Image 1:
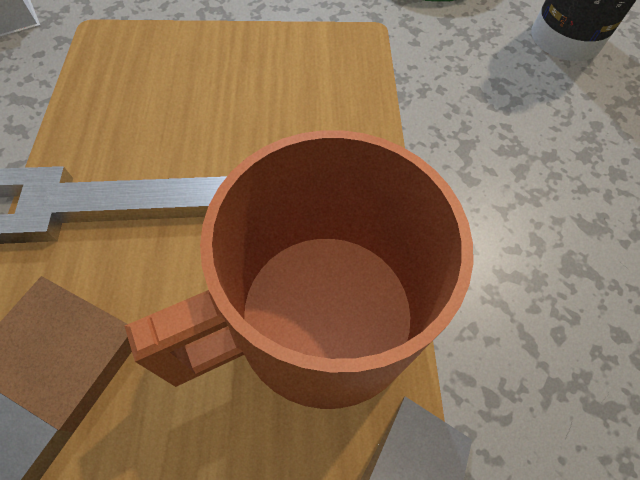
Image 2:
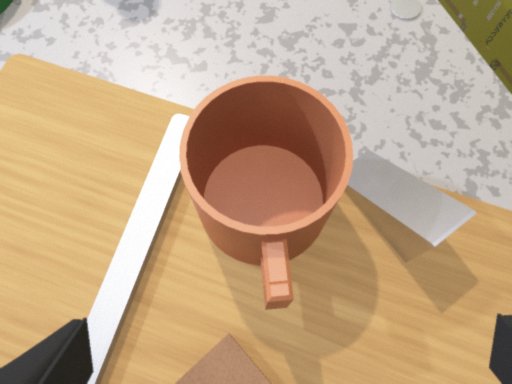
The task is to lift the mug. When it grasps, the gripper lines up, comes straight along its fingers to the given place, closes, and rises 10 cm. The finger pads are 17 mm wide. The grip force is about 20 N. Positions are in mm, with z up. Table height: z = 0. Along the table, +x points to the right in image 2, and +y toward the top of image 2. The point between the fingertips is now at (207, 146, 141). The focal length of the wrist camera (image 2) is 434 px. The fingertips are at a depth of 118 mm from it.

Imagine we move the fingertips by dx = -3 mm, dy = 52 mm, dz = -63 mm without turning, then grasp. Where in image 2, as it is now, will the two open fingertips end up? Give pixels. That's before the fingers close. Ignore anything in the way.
(149, 222) and (392, 220)

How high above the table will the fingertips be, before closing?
78 mm

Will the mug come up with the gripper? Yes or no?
No
